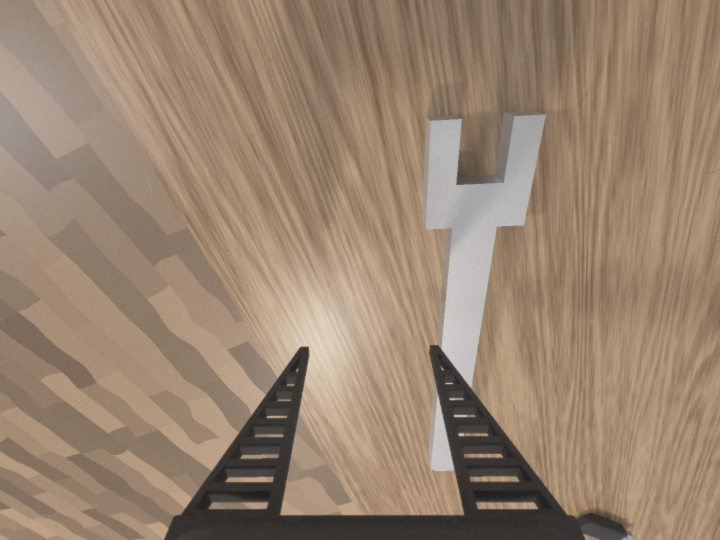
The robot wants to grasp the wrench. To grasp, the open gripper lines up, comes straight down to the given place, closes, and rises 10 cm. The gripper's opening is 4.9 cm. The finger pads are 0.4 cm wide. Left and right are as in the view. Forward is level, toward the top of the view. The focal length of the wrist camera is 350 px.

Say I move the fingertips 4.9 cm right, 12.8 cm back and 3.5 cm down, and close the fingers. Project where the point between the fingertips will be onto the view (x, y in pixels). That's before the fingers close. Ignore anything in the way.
(437, 454)

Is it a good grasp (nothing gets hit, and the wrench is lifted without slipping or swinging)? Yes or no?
No

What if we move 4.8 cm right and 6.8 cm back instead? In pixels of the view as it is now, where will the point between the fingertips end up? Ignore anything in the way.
(462, 450)

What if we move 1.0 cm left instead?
(345, 349)

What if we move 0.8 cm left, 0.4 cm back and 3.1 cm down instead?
(352, 309)

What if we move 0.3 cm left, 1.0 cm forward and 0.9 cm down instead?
(362, 315)
